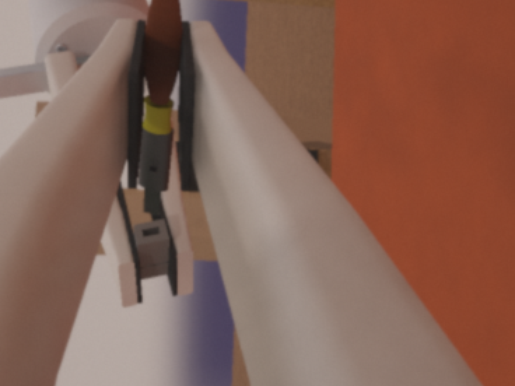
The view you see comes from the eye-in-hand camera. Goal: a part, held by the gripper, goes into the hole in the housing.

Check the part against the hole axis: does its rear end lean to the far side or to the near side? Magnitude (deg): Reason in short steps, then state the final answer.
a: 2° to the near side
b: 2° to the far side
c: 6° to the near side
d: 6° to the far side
Tip at (151, 211)
50 mm back along its center line: (159, 98)
If it were straight, that would be at (151, 93)
The difference has a component of 4.6 px to the near side
At about 3.33 px/mm, that's 4.6 / 3.33 = 1.4 mm
Its rear end leans asin(1.4 / 50) = 2° that way, so its tip points to the far side
Answer: a

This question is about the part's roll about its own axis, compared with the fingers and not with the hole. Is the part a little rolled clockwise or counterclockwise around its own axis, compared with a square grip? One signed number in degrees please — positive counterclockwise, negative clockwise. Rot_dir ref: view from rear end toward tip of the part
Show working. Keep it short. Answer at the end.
Across its tip, its midline runs from (143, 209) to (159, 213)
Square in the fingers, that would run from (143, 210) to (159, 211)
So it's rolled about 11° clockwise
Answer: -11

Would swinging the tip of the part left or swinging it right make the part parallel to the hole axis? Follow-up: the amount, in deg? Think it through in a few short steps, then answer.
Tip at (151, 211)
50 mm back along its center line: (159, 98)
If it were straight, that would be at (151, 93)
The difference has a component of 7.6 px right
At about 4.44 px/mm, that's 7.6 / 4.44 = 1.7 mm
Its rear end leans asin(1.7 / 50) = 2° that way, so its tip points left
Answer: 2° right

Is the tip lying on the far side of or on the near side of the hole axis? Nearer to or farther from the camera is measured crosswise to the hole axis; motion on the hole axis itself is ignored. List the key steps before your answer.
Tip at (151, 211), hole at (151, 231)
Gap along the axis ≈ 13.2 mm
Pushed straight in, it lands at (151, 235)
Its miss has a component of 3.3 px to the near side
Scale that way ≈ 3.02 px/mm
Offset = 3.3 / 3.02 = 1.1 mm
Answer: Near side

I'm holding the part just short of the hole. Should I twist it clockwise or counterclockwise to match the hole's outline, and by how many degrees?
Counterclockwise, 25 degrees.

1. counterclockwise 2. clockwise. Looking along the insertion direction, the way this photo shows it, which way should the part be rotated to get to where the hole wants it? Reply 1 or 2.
1

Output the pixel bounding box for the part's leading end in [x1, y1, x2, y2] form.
[143, 206, 160, 215]

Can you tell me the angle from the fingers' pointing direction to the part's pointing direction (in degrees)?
61

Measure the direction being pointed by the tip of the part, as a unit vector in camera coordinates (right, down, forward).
[-0.04, 0.67, 0.74]

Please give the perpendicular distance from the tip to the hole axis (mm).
1.1
